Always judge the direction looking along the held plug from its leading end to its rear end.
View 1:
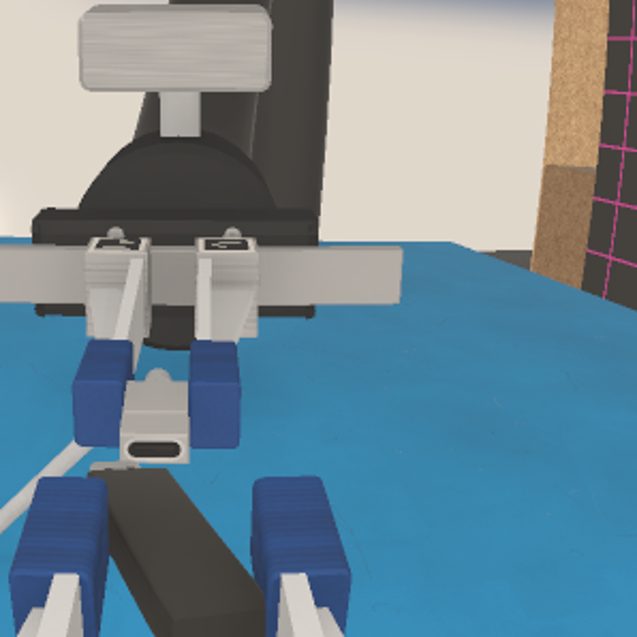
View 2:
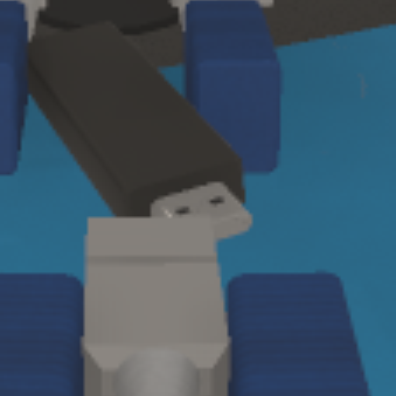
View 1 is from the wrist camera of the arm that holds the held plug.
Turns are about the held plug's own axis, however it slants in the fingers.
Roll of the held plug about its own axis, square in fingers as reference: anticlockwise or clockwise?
Anticlockwise
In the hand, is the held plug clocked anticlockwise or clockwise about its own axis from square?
Anticlockwise
